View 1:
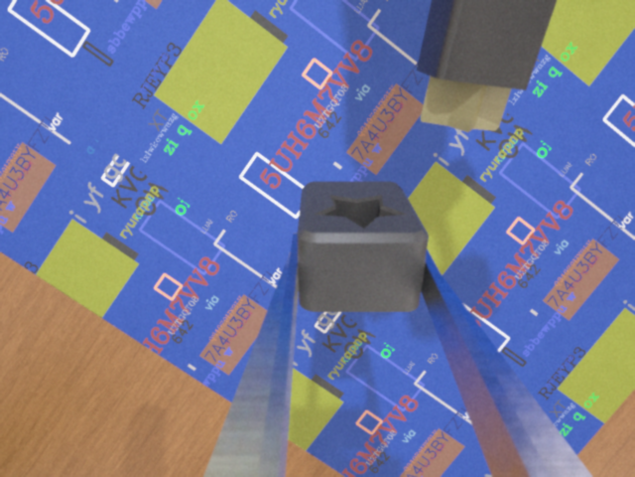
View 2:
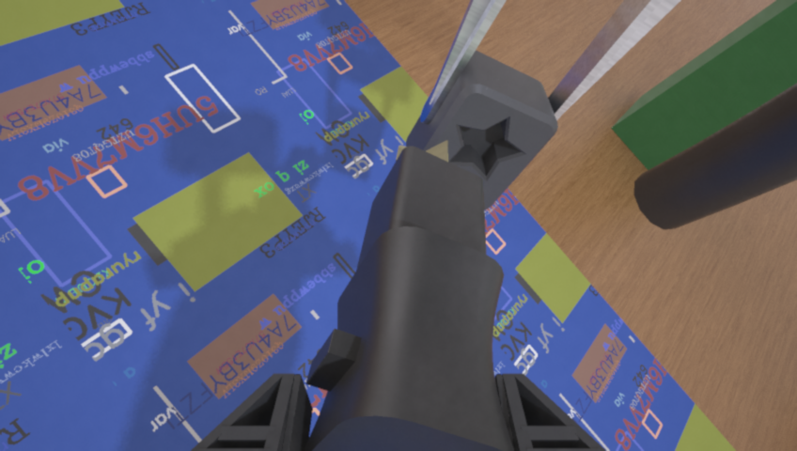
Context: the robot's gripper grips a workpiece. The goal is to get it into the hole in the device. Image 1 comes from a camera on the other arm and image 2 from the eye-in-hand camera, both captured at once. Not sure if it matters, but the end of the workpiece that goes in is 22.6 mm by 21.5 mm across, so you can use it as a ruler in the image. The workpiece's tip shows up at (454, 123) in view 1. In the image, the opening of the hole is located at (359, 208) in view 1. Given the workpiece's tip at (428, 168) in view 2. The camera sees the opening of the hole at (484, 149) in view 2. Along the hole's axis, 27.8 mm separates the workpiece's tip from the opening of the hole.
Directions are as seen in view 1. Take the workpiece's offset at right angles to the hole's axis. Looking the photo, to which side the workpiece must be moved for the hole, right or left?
Left
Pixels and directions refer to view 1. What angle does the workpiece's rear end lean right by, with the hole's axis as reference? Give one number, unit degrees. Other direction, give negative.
7
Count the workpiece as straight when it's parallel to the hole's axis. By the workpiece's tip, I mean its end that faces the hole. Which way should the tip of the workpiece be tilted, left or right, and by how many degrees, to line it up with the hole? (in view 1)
Right, 7 degrees
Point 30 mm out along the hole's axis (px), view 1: (364, 113)
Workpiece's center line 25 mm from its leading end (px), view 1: (481, 26)
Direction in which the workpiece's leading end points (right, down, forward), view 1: [-0.12, 0.88, 0.46]
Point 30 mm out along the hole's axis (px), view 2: (495, 208)
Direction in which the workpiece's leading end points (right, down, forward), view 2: [0.11, -0.68, 0.72]
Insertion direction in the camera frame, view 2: [0.01, -0.74, 0.68]
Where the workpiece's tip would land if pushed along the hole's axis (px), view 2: (425, 115)
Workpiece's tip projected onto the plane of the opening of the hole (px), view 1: (441, 212)
